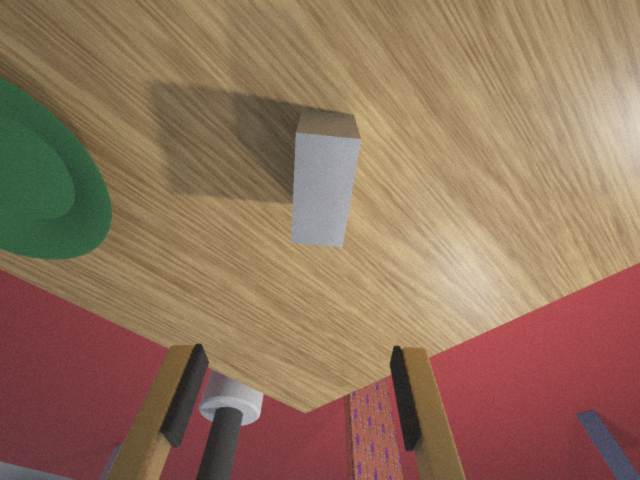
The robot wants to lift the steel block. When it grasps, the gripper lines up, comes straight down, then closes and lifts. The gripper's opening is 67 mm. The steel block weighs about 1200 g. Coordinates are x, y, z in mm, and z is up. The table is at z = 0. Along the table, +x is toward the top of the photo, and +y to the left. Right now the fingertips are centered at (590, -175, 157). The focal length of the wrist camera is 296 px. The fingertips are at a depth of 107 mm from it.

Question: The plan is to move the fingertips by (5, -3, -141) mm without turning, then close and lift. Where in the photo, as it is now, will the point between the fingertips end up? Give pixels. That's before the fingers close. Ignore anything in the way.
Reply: (316, 177)

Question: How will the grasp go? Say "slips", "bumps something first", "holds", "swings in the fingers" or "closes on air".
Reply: holds

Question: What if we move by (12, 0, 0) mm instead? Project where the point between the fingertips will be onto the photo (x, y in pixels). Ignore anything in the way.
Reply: (296, 333)

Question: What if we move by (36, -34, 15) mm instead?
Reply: (423, 326)

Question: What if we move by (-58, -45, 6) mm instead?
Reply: (399, 440)

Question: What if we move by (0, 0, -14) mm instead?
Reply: (300, 322)

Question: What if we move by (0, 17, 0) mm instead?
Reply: (251, 352)

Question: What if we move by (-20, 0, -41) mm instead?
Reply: (306, 303)

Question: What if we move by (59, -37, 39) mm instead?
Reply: (527, 364)
